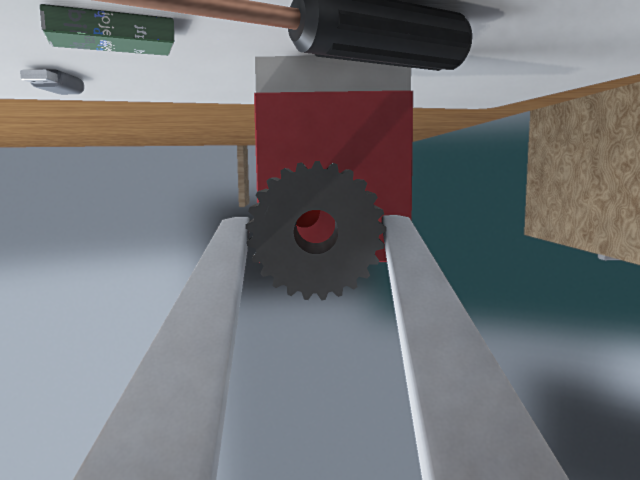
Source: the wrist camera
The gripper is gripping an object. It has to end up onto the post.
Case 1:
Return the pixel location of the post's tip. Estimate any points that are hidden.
(304, 212)
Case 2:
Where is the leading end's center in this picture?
(315, 224)
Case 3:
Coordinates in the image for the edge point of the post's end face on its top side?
(304, 196)
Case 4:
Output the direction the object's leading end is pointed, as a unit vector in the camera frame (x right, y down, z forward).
[-0.01, -0.14, 0.99]
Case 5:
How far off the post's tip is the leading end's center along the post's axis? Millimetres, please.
Hard to tell from nearly end-on: roughly 19 to 38 mm. A look from the side would help.
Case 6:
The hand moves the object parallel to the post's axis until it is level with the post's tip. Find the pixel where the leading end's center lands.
(318, 215)
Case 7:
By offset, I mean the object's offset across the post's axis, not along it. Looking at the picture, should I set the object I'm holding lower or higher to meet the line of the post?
higher
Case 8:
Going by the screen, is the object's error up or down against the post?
The error is down on the screen.
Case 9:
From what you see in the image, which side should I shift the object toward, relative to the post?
The left
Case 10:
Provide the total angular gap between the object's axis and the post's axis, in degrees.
1
